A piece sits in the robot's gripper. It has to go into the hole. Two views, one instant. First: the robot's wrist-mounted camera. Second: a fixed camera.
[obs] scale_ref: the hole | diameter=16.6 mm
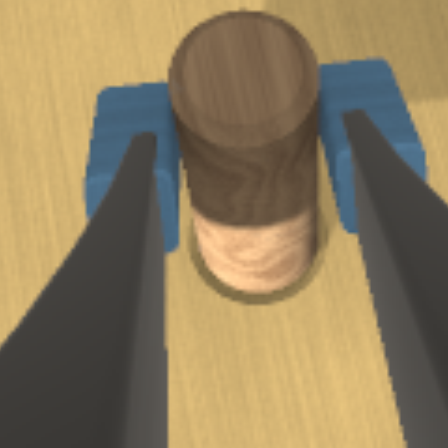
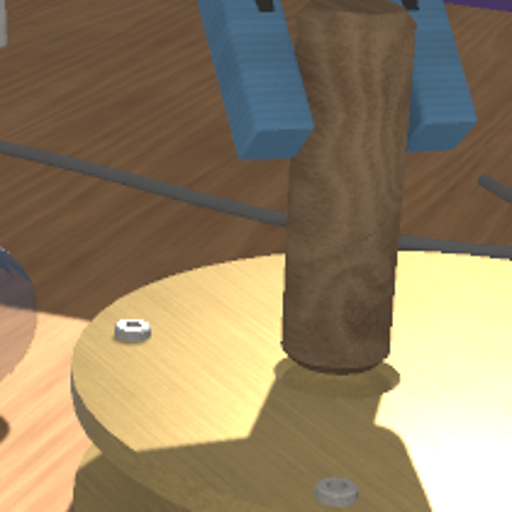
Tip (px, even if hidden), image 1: [259, 238]
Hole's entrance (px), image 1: [257, 237]
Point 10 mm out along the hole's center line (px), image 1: [255, 210]
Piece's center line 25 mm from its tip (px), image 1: [252, 165]
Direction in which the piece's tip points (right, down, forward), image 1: [0.07, 0.45, 0.89]
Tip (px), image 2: [334, 358]
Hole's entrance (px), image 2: [337, 373]
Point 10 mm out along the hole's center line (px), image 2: [341, 310]
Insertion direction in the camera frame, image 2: [-0.09, 0.87, 0.48]
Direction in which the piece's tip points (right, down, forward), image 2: [-0.09, 0.87, 0.48]
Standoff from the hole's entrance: 2.1 mm
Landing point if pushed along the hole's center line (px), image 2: [333, 371]
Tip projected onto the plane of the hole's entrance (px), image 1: [259, 243]
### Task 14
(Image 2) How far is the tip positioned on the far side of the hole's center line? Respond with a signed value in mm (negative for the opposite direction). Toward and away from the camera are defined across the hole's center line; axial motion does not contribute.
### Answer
0.8
